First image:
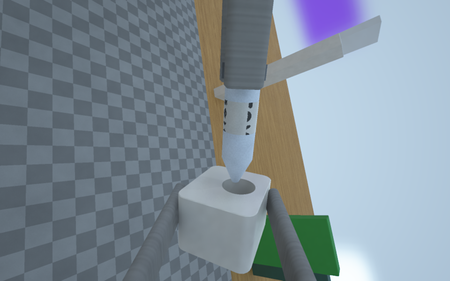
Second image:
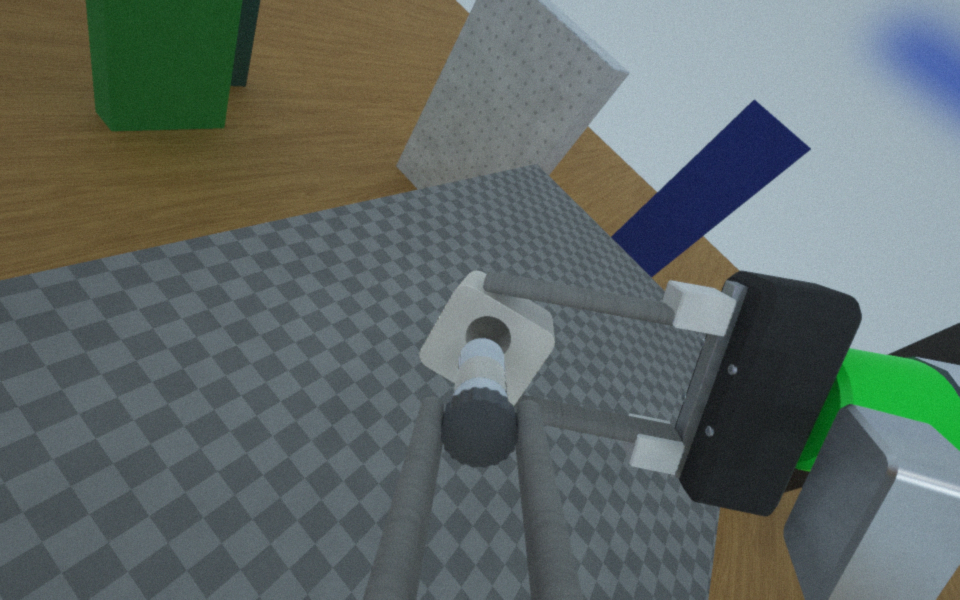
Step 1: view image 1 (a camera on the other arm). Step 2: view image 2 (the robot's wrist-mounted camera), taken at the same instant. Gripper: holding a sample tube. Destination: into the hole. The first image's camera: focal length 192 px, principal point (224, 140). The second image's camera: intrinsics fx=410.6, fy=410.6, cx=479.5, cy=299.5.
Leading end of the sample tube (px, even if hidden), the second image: (482, 343)
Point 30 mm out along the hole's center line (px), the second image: (479, 361)
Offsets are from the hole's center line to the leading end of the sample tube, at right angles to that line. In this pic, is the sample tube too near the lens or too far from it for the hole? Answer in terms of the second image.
Too far
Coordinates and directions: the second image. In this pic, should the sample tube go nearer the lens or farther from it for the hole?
Nearer
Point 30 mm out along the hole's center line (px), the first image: (242, 143)
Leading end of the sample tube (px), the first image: (235, 180)
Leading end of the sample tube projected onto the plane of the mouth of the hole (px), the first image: (234, 184)
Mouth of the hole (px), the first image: (238, 185)
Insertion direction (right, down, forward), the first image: [-0.06, 0.97, 0.25]
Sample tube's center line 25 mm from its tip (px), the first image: (237, 147)
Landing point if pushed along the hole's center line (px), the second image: (483, 341)
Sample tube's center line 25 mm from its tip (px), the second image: (481, 365)
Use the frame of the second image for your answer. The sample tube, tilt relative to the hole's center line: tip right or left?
Left
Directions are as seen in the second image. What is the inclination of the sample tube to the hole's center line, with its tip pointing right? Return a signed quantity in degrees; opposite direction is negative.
-7
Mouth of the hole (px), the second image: (488, 338)
